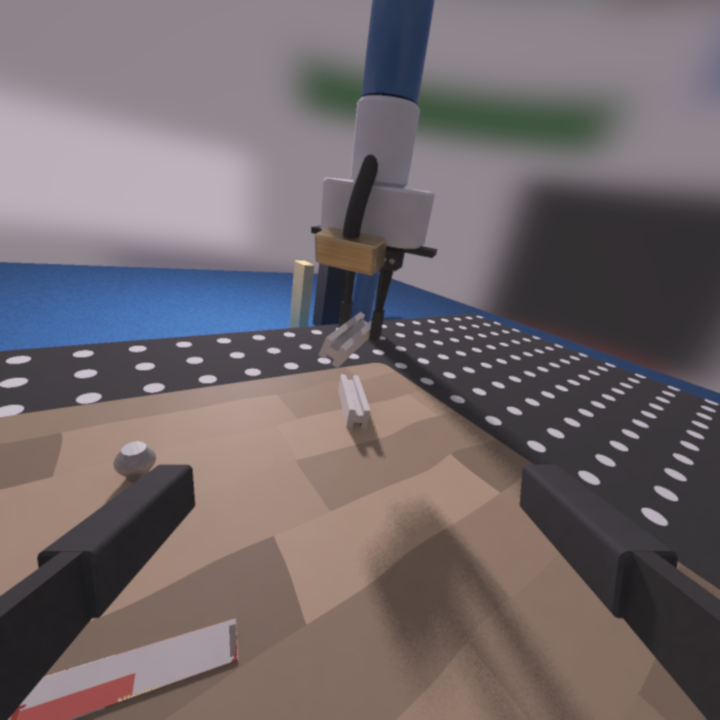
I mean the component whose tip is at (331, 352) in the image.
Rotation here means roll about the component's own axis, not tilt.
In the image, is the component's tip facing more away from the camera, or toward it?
Toward

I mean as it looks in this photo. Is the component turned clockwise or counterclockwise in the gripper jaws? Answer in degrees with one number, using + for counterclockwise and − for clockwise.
-18
